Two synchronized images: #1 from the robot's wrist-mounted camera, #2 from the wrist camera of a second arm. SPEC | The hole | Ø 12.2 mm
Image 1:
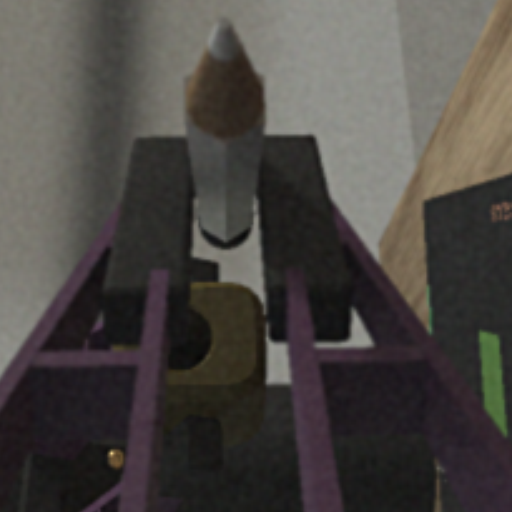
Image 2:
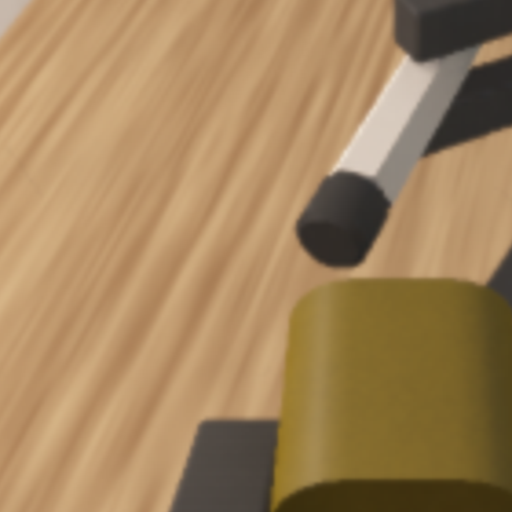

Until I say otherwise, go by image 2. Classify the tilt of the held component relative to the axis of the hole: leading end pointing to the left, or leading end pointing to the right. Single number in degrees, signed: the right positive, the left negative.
-20.5

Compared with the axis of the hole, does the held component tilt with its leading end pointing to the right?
no

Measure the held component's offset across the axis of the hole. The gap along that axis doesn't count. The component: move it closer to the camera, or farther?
Closer

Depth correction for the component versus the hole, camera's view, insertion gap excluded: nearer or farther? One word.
nearer

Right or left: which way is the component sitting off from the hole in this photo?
left

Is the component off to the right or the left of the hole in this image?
The left

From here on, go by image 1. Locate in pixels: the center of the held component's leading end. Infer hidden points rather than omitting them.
(225, 221)

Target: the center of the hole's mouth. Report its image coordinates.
(181, 337)

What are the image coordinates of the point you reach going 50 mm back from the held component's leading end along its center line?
(225, 155)

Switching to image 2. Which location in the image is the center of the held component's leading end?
(328, 245)

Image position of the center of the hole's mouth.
(406, 351)

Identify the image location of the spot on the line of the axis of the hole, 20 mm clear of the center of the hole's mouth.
(406, 221)

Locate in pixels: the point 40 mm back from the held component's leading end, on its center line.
(433, 68)

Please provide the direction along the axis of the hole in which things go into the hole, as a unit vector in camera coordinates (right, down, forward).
[0.00, 0.62, -0.79]

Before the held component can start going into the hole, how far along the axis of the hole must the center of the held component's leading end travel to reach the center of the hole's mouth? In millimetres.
25 mm

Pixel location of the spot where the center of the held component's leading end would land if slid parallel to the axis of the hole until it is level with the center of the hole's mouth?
(317, 406)

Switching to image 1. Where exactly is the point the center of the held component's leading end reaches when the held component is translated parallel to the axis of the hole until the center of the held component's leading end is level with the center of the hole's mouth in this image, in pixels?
(226, 287)
